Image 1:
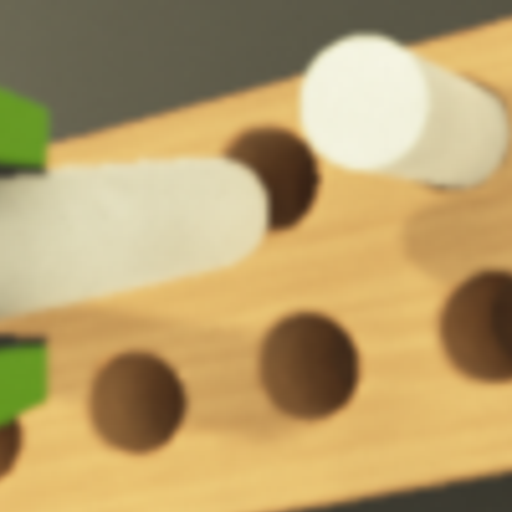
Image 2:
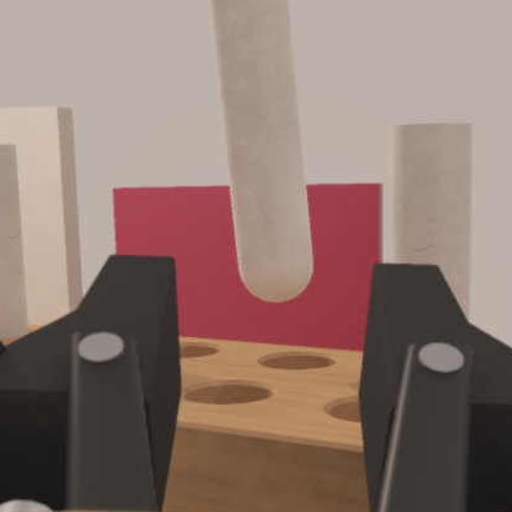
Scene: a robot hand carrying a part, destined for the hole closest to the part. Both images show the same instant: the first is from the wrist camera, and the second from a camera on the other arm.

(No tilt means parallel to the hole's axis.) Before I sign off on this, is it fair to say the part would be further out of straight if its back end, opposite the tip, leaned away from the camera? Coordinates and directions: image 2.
No
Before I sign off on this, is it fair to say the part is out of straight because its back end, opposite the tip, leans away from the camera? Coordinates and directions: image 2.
No
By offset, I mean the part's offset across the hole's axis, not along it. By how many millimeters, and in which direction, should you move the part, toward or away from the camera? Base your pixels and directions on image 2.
3.5 mm away from the camera
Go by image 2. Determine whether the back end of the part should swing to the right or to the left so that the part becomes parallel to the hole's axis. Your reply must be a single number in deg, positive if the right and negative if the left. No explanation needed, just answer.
4.6
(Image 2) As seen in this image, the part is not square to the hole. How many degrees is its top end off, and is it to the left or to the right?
4.6 degrees, to the left
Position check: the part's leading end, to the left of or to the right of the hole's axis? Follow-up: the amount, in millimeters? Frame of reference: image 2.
4.0 mm left
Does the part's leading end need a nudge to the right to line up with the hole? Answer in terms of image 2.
Yes
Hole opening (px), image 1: (268, 179)
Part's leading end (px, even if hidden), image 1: (232, 209)
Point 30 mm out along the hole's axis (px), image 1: (201, 170)
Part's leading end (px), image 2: (279, 300)
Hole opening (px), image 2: (298, 360)
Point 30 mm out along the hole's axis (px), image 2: (296, 229)
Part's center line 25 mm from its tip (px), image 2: (268, 188)
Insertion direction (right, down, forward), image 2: [0.02, 0.99, 0.16]
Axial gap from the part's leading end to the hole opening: 14.4 mm
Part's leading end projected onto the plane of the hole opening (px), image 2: (280, 363)
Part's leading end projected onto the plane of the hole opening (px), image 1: (263, 212)
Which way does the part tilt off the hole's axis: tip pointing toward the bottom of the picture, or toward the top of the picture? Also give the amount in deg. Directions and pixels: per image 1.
5.0° up
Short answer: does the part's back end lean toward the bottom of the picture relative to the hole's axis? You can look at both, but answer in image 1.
Yes
